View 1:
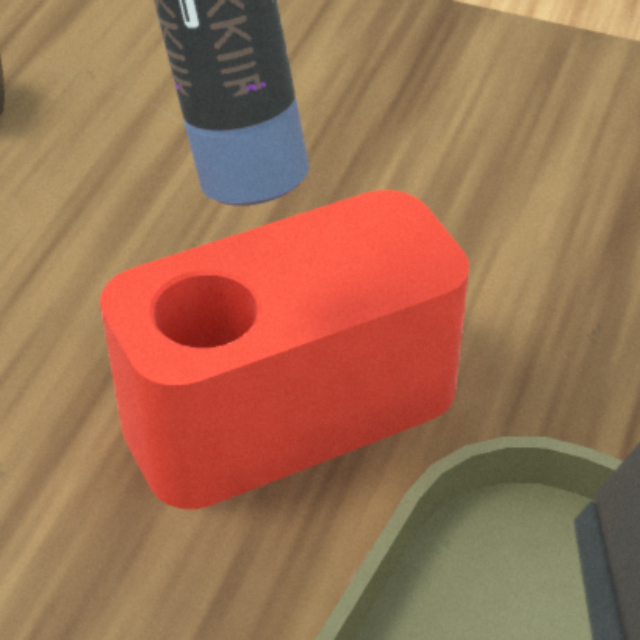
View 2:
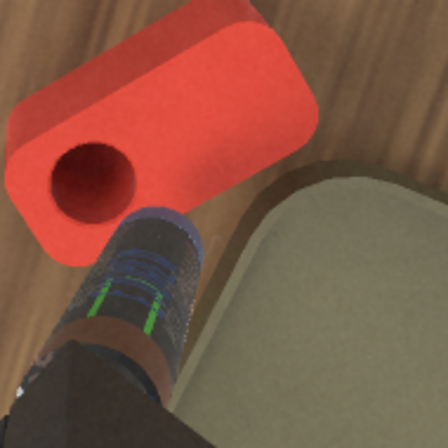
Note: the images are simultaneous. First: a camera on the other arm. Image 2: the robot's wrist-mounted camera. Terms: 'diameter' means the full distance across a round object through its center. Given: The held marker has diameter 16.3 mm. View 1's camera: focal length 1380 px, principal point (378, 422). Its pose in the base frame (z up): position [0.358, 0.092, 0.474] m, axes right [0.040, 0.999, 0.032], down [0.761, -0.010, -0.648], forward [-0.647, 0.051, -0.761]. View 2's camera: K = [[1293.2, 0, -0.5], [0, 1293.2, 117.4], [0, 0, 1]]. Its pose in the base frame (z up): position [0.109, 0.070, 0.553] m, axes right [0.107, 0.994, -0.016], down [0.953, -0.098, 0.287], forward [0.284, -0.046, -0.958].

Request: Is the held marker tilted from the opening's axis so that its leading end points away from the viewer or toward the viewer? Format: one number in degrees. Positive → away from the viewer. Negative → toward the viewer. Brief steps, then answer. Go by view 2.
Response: Leading end at (157, 250)
50 mm back along its center line: (127, 323)
If it were straight, that would be at (193, 389)
The difference has a component of 72.0 px toward the viewer
At about 6.54 px/mm, that's 72.0 / 6.54 = 11.0 mm
Its back end leans asin(11.0 / 50) = 13° that way, so its leading end points away from the viewer
Answer: 13
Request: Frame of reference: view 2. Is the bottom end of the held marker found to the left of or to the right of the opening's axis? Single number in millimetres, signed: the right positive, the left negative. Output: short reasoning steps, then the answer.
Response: Leading end at (157, 250), opening at (93, 184)
Gap along the axis ≈ 29.1 mm
Pushed straight in, it lands at (142, 193)
Its miss has a component of 45.8 px to the right
Scale that way ≈ 5.09 px/mm
Offset = 45.8 / 5.09 = 9.0 mm
Answer: 9.0
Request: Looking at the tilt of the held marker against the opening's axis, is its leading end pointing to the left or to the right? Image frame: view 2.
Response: right
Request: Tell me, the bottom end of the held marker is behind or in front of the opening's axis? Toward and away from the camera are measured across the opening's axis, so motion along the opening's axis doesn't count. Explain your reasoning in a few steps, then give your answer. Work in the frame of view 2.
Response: View 2: leading end at (157, 250), opening at (93, 184)
View 1: leading end at (256, 181), opening at (205, 307)
Let g be the gap along the axis, d the offset away from view 2's camera, and s the offset to the right in view 2
s ≈ 9.0 mm
In view 2 it looks 13.1 mm out along the axis: 0.34 g + 0.94 d - 0.05 s = 13.1
In view 1 it looks 18.0 mm out along the axis: 0.71 g - 0.7 d + 0.01 s = 18.0
Solving: g = 29.1 mm, d = 3.9 mm
Answer: behind
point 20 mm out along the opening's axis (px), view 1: (197, 215)
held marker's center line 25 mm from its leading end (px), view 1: (220, 19)
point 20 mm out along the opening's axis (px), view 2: (99, 221)
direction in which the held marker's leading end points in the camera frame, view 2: [0.20, -0.10, 0.97]
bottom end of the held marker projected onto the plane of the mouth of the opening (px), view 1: (262, 320)
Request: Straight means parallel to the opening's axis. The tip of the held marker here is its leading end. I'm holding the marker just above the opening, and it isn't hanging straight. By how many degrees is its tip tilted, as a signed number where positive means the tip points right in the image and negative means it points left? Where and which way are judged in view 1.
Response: 9°
